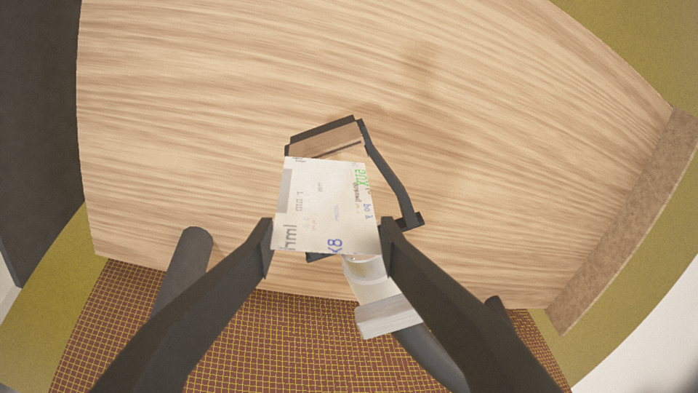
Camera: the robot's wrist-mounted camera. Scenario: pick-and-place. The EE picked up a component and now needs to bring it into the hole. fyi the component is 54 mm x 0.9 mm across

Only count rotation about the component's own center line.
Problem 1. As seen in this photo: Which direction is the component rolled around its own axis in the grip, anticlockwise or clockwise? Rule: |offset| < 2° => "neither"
clockwise

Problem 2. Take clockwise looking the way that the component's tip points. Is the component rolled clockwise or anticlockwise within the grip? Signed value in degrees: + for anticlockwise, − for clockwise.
-7
